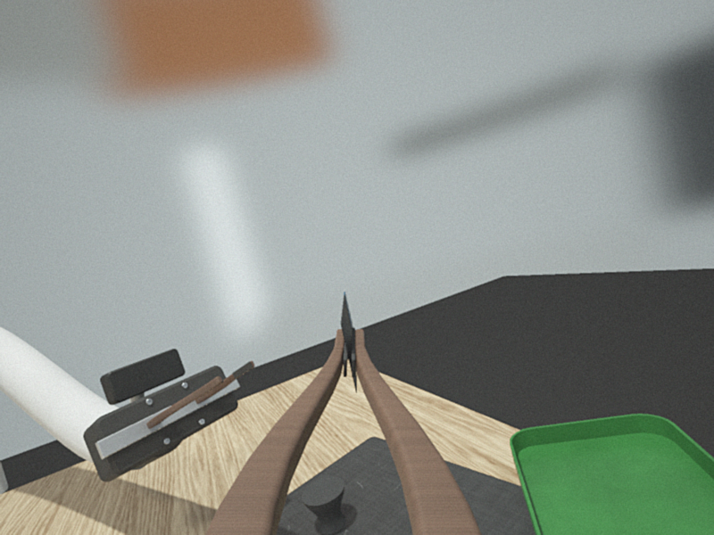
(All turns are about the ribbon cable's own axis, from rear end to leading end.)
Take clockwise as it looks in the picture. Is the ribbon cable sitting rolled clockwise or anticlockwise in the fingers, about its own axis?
anticlockwise
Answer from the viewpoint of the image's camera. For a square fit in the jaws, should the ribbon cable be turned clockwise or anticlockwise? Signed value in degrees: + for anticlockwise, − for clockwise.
-12
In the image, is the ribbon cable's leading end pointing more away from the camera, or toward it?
away
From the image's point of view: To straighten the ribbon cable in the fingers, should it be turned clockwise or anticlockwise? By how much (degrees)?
12 degrees clockwise
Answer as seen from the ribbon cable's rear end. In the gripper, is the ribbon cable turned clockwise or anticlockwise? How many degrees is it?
12 degrees anticlockwise
